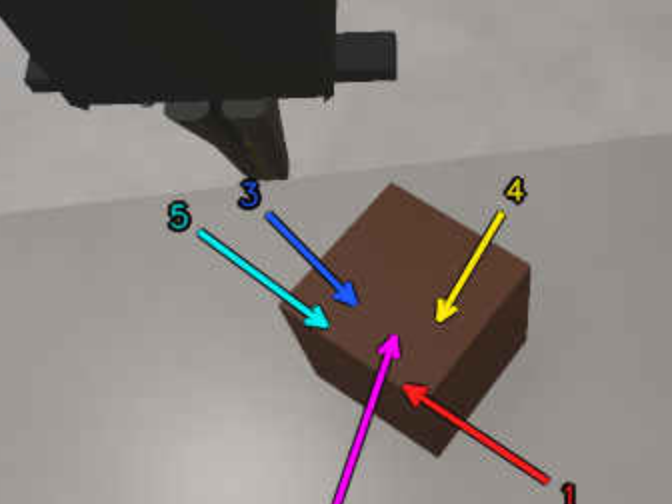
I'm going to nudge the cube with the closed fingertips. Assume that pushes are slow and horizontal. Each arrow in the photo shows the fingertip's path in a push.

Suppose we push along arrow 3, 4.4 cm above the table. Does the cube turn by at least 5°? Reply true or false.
true
